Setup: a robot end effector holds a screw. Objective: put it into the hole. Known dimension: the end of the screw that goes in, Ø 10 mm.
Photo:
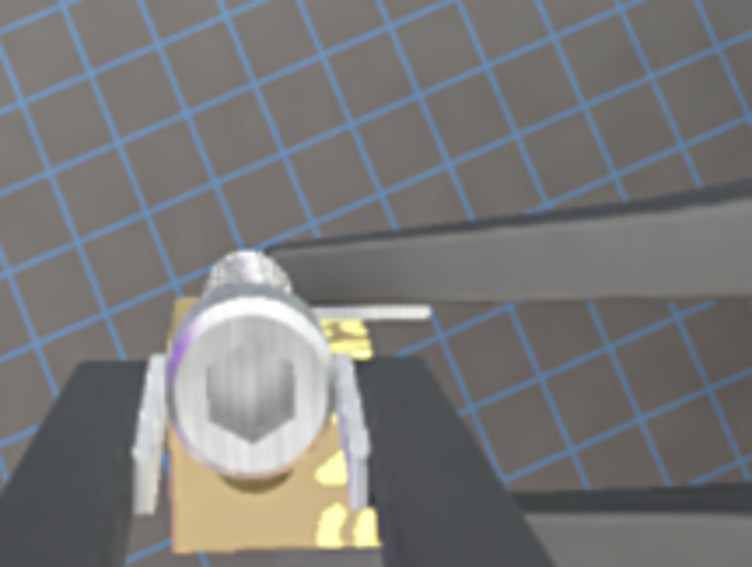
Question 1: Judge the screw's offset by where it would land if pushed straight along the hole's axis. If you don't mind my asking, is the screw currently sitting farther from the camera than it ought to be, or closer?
closer
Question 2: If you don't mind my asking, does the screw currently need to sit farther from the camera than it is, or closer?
farther
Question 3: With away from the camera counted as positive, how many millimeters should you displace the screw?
17.9 mm
